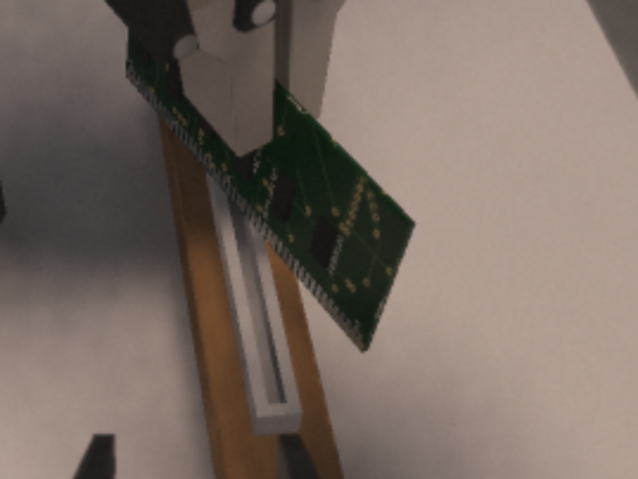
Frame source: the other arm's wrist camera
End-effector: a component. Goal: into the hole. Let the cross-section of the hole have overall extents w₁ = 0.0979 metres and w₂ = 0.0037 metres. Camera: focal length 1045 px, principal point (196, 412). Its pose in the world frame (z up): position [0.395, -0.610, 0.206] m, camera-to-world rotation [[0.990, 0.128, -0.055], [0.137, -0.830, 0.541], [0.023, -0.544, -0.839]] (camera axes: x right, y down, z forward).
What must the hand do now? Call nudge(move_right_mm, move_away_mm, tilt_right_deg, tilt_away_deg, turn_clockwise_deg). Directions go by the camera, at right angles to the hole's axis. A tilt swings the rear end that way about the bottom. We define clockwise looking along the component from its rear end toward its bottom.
nudge(1.4, -1.9, -5, -4, 24)
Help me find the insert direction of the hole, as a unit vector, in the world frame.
[0.00, 0.00, -1.00]
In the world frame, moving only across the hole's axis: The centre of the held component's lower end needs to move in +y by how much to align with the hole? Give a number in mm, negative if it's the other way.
-2
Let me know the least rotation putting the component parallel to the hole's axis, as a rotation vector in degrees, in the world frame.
[4, -4, 0]
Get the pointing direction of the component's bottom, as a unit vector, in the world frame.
[-0.08, -0.08, -0.99]
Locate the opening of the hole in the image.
(239, 219)
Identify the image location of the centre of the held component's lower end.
(235, 200)
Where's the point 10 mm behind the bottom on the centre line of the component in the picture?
(241, 164)
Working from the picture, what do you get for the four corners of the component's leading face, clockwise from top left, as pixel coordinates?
(130, 82), (136, 80), (360, 342), (354, 345)
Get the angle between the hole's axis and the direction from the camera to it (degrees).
43.5
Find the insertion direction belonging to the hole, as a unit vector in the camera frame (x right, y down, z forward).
[-0.02, 0.54, 0.84]
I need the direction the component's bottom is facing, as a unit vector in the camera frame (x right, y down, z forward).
[-0.11, 0.59, 0.80]
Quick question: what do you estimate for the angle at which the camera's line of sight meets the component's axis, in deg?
48.8
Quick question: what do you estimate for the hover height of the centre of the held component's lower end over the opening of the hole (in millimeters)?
4
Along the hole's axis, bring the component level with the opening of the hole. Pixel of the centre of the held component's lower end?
(234, 212)
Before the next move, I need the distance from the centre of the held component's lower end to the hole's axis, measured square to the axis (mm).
2
